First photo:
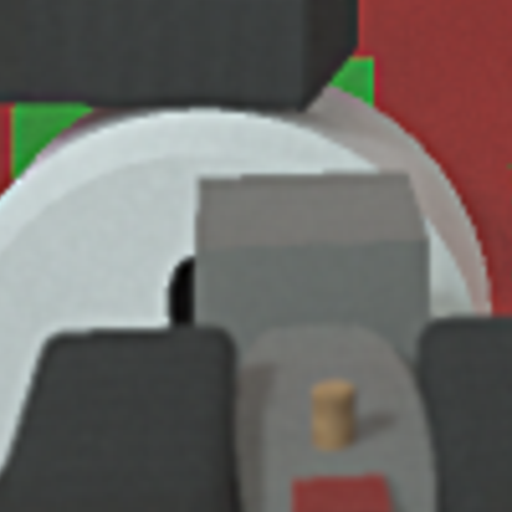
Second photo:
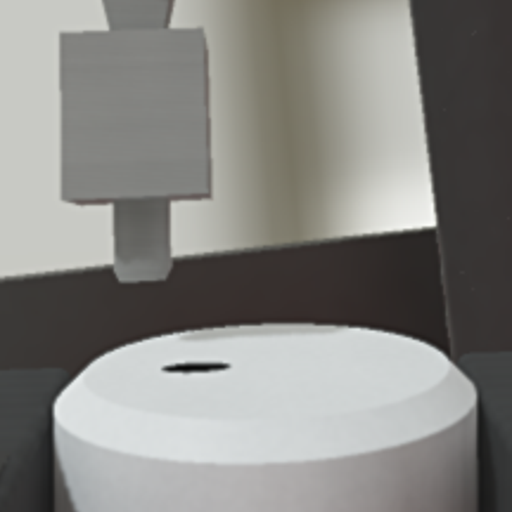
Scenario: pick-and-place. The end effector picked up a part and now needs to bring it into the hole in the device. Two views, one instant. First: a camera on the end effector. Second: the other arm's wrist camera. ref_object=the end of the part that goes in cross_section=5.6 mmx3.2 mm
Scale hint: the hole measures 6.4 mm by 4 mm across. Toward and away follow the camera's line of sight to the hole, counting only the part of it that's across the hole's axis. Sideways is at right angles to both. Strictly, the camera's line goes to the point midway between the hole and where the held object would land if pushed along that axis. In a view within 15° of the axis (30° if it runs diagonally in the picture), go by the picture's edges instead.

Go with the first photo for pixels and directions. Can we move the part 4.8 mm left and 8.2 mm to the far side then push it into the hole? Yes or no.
No. Swing the part's back end 7° left and 5° to the far side, pivoting on its tip. Then make that move, and push it straight in.
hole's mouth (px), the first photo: (195, 302)
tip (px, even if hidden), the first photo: (299, 251)
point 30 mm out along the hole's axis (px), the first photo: (104, 484)
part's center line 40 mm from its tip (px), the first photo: (324, 483)
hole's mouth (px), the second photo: (196, 367)
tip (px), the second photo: (142, 280)
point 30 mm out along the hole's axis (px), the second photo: (195, 40)
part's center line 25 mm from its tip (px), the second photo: (138, 33)
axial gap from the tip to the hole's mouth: 6.7 mm
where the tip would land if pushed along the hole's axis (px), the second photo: (142, 349)
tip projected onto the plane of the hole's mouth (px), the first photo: (310, 220)
